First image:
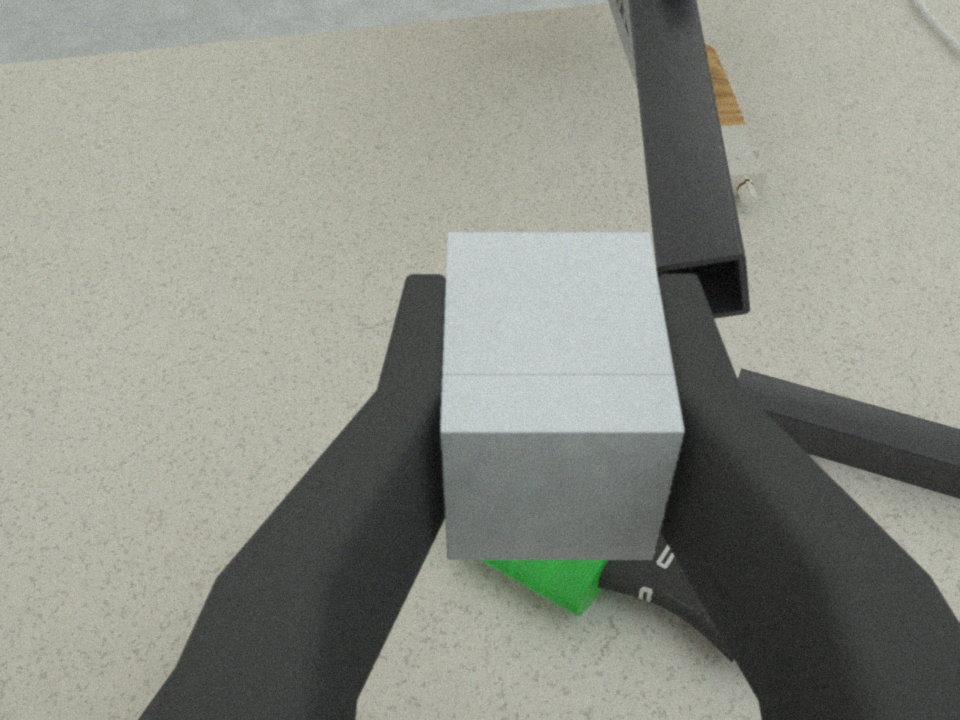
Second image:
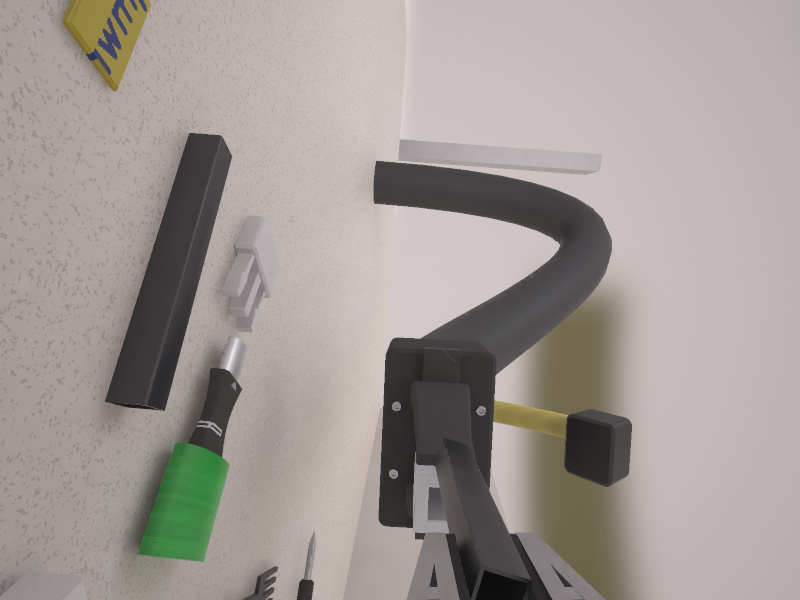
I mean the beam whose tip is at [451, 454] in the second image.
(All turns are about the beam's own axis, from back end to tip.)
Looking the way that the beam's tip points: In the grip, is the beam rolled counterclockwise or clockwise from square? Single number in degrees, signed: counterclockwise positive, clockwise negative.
-17

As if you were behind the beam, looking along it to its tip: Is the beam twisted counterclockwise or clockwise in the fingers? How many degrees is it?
clockwise, 17°

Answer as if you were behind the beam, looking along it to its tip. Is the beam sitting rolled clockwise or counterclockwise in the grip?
clockwise

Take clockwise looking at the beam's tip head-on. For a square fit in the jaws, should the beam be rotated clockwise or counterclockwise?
clockwise
